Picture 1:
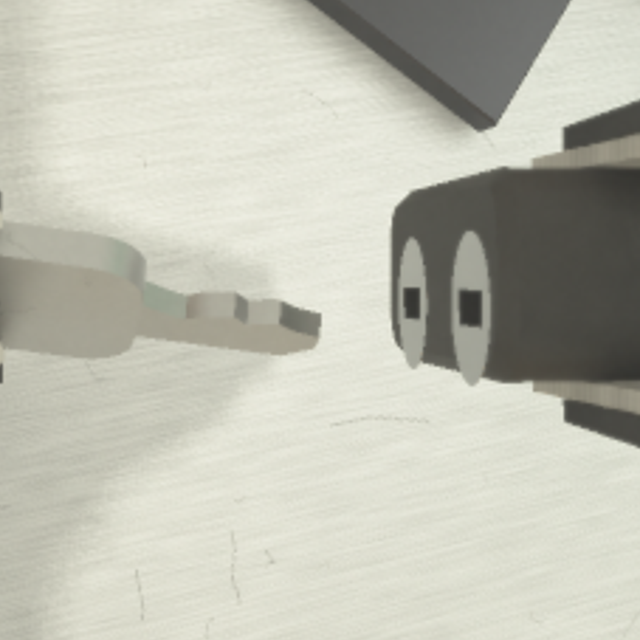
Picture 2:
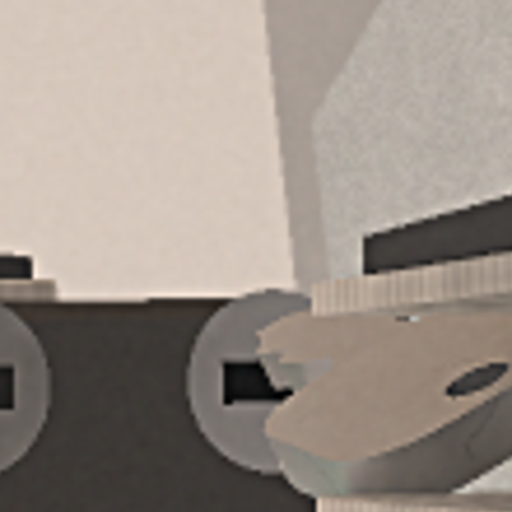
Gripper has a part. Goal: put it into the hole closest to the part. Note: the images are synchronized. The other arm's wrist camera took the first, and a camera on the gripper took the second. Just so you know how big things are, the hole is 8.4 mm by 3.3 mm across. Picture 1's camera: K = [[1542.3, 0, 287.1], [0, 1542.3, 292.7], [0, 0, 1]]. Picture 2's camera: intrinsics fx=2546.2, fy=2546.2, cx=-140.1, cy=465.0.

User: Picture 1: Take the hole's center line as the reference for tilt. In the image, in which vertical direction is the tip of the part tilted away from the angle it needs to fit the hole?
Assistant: Down
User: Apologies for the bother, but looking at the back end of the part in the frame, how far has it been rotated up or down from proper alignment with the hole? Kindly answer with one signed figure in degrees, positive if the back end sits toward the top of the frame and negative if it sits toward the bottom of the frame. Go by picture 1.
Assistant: +8°
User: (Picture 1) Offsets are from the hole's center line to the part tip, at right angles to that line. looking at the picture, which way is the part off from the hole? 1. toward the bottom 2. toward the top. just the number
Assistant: 1
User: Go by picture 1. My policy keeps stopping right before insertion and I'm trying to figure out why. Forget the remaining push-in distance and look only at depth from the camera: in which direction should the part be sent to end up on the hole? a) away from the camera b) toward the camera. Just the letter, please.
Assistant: a
